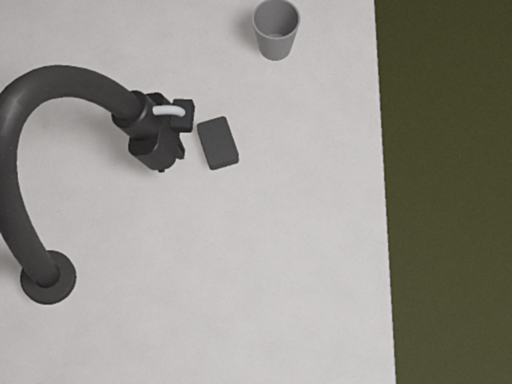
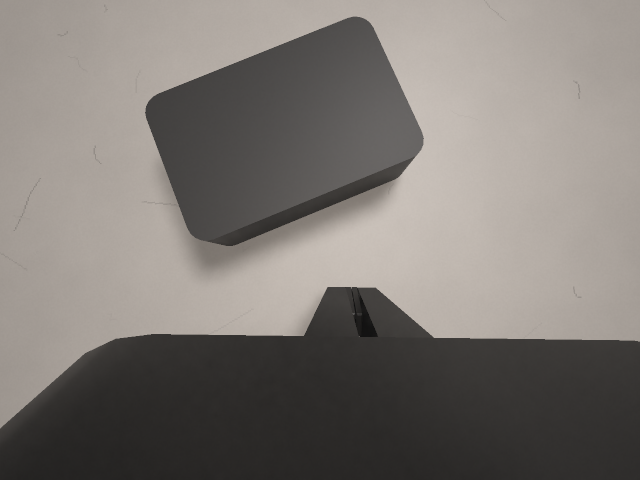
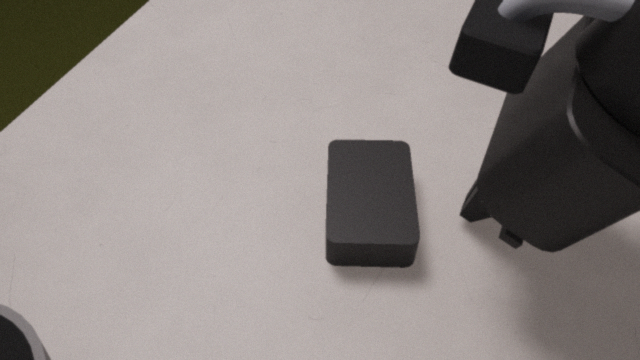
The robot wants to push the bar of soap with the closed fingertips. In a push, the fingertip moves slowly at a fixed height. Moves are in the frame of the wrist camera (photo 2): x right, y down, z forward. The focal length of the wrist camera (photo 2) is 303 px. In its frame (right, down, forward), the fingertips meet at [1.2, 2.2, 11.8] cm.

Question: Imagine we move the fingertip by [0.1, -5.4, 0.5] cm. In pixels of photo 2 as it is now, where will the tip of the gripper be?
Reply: [352, 161]

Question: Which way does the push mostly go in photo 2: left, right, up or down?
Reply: up

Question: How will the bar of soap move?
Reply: It slides, and turns counterclockwise by about 20° (seen from above).
